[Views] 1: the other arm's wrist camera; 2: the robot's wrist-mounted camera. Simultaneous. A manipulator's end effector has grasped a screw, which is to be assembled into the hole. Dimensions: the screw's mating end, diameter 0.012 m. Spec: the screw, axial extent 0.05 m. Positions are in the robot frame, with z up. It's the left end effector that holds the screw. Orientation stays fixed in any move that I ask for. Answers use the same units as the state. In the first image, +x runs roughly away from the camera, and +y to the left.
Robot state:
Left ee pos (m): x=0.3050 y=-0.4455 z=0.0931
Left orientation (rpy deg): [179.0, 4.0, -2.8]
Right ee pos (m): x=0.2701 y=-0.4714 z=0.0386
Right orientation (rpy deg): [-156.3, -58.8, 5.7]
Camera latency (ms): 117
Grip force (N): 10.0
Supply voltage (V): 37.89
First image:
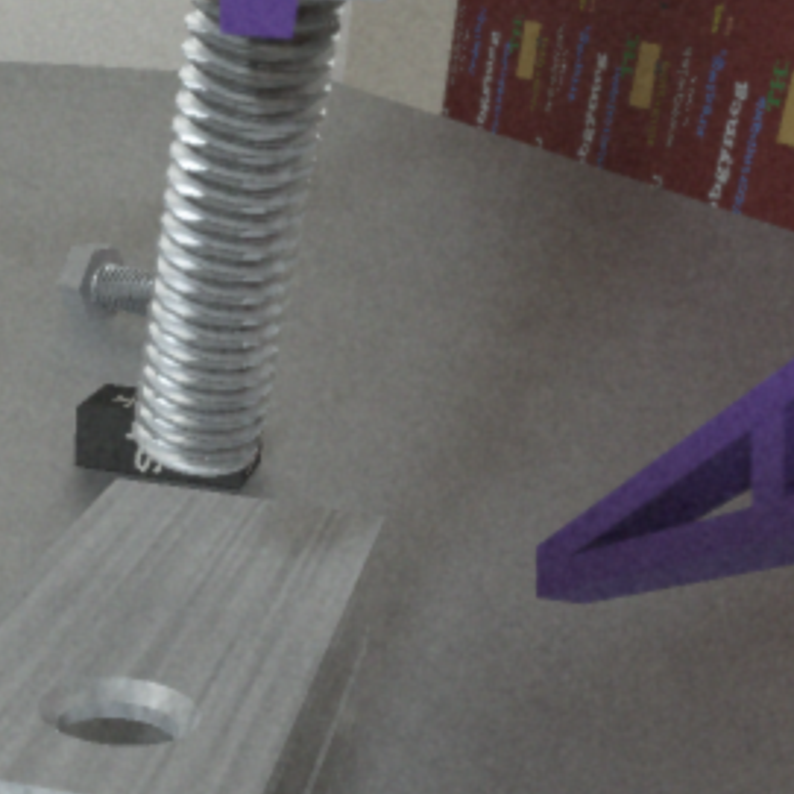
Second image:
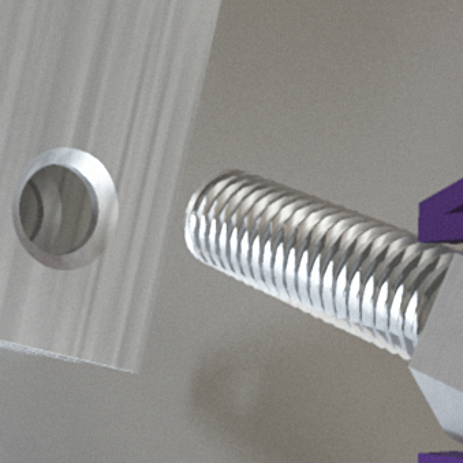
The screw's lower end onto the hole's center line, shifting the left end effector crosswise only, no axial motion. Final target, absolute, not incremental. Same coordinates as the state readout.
x=0.3061 y=-0.4401 z=0.0931
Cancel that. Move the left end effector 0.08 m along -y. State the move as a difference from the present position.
x=0.0000 y=-0.0800 z=0.0000
